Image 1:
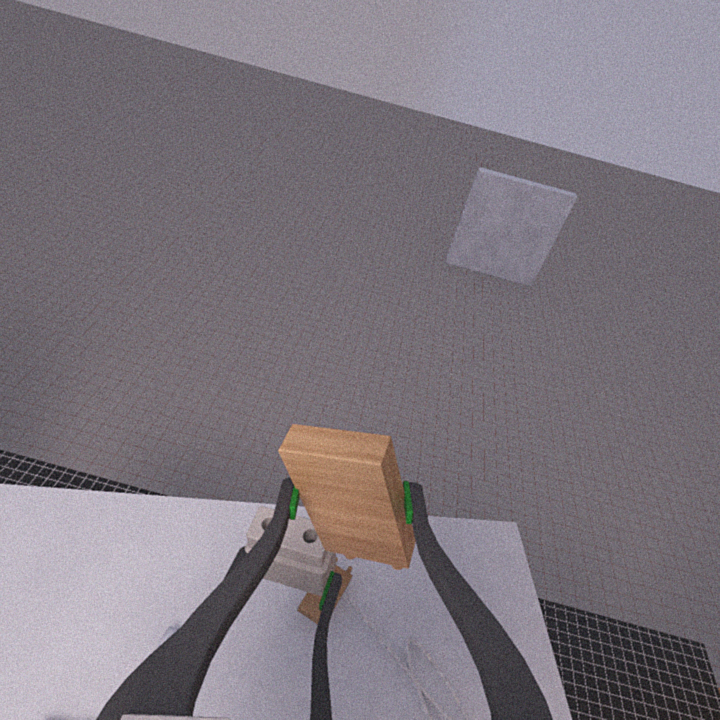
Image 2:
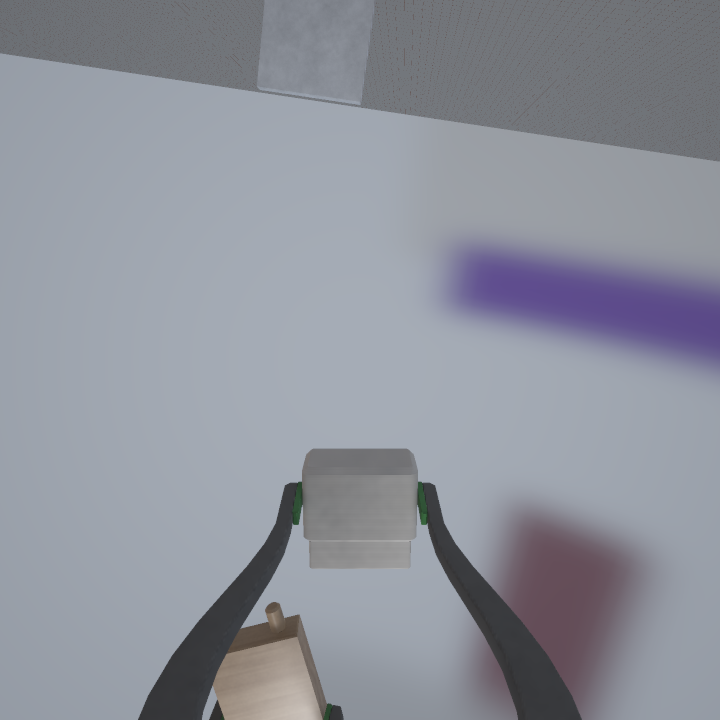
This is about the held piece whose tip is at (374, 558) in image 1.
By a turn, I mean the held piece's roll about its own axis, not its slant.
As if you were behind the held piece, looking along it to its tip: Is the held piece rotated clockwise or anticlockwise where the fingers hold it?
clockwise

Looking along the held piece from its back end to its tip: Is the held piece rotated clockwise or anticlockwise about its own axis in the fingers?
clockwise
